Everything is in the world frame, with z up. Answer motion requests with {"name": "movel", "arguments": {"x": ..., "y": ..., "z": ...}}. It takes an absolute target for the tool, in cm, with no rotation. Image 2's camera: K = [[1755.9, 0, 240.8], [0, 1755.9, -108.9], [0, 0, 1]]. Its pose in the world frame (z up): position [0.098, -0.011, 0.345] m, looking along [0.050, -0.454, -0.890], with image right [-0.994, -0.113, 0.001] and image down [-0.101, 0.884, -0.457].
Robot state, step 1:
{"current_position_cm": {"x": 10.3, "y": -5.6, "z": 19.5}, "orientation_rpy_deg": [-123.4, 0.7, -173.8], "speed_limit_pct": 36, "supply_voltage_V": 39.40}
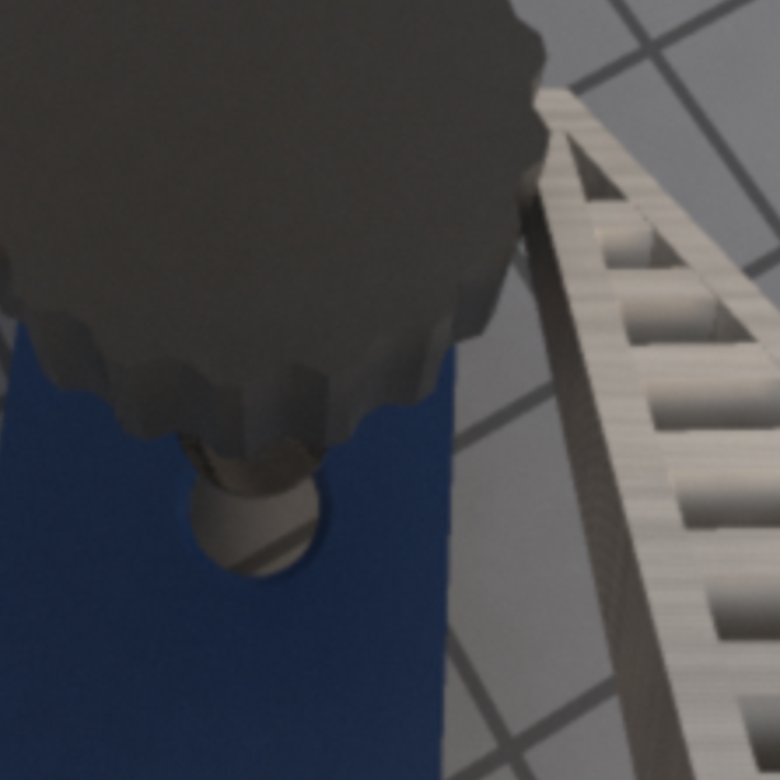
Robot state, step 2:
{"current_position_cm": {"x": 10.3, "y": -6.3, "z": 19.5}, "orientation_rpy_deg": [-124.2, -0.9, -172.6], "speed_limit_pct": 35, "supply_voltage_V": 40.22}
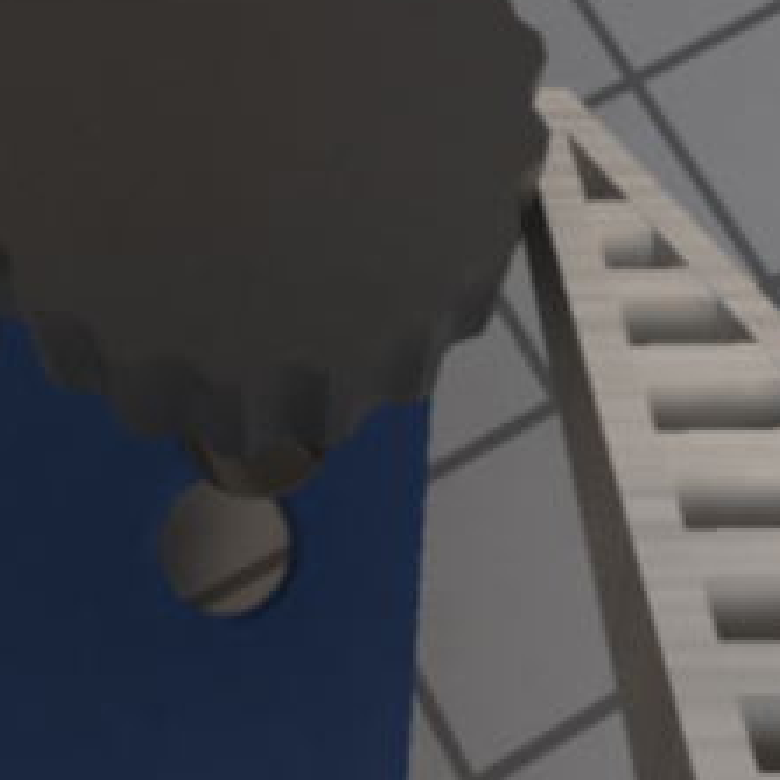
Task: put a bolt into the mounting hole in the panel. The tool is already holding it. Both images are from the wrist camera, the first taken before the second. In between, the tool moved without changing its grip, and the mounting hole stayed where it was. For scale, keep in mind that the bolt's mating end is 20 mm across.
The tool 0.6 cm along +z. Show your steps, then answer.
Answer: Now at {"x": 10.3, "y": -6.3, "z": 19.5}
Move by {"x": 0.0, "y": 0.0, "z": 0.6}
x: 10.3 + 0.0 = 10.3
y: -6.3 + 0.0 = -6.3
z: 19.5 + 0.6 = 20.1
Answer: {"name": "movel", "arguments": {"x": 10.3, "y": -6.3, "z": 20.1}}
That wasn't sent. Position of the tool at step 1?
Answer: {"x": 10.3, "y": -5.6, "z": 19.5}
